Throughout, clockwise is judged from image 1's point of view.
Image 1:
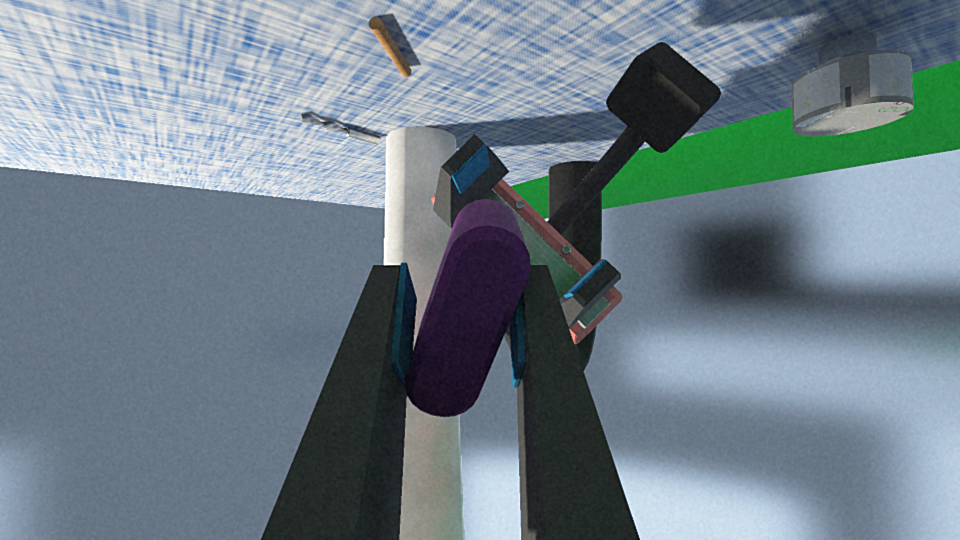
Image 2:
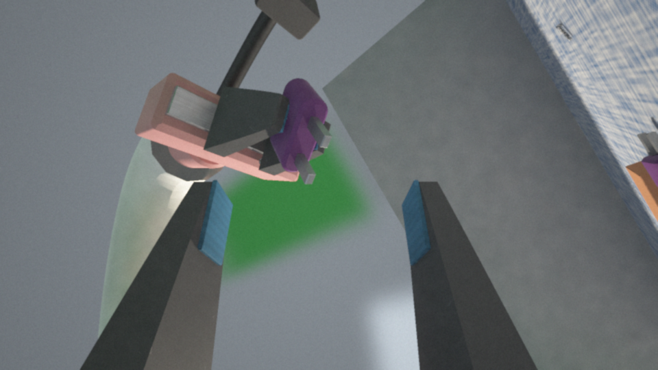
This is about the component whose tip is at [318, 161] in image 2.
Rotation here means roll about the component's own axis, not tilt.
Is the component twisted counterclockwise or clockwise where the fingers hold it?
clockwise
